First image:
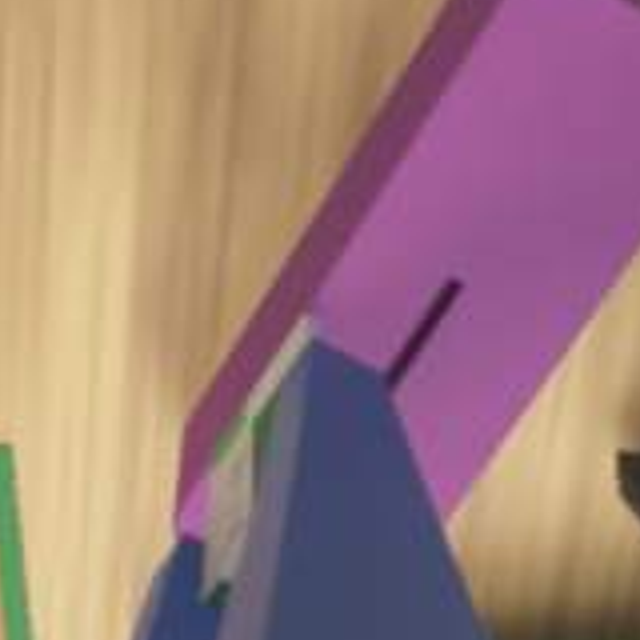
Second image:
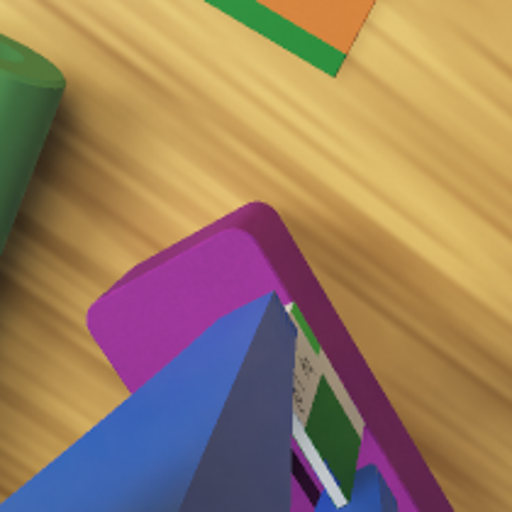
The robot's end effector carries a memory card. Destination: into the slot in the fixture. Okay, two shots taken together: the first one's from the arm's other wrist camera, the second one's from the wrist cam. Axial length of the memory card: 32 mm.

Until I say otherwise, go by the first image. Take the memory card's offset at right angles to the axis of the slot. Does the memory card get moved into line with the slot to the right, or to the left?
right
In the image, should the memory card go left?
No
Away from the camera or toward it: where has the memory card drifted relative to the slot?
Away from it
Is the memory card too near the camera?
No
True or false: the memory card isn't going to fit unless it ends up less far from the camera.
True
